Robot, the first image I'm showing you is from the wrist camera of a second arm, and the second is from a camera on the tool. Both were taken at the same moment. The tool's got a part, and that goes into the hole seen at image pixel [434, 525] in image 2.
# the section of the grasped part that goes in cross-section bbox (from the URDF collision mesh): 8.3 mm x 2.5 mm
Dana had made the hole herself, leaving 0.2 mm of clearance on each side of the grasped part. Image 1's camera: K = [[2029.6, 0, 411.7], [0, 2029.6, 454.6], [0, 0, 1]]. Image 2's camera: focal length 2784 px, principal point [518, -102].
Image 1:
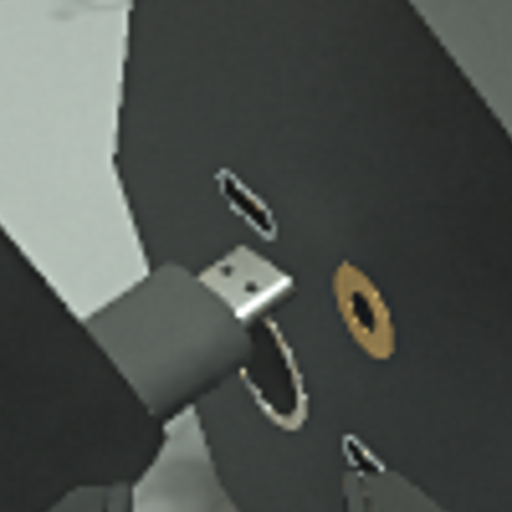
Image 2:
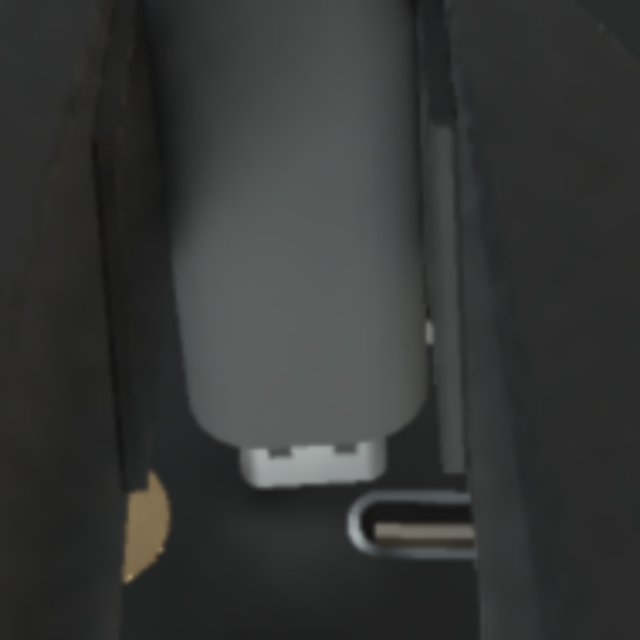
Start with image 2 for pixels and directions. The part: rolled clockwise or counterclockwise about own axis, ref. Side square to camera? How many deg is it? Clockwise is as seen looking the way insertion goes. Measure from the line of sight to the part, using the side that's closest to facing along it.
2.4° clockwise
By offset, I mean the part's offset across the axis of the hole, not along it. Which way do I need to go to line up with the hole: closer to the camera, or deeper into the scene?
Closer to the camera.
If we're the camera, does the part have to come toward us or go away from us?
toward us
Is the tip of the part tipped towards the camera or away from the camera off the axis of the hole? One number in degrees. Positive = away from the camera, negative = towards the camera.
-6.7
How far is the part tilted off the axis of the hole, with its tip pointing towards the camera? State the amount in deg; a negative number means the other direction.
6.7
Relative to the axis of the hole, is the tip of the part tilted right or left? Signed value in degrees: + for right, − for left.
7.3
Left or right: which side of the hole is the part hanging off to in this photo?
left
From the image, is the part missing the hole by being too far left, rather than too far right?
Yes
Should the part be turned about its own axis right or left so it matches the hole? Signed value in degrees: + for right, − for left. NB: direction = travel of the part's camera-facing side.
-1.8
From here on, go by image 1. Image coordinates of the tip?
[269, 269]
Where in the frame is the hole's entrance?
[246, 203]
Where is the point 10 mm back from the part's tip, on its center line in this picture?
[184, 329]
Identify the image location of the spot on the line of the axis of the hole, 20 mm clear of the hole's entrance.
[56, 286]
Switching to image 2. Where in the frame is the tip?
[314, 467]
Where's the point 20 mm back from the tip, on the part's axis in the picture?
[297, 237]
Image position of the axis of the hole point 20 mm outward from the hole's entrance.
[470, 344]
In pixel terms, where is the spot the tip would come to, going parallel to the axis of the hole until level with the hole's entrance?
[312, 485]
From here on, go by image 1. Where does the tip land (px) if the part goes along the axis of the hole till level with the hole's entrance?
[288, 261]
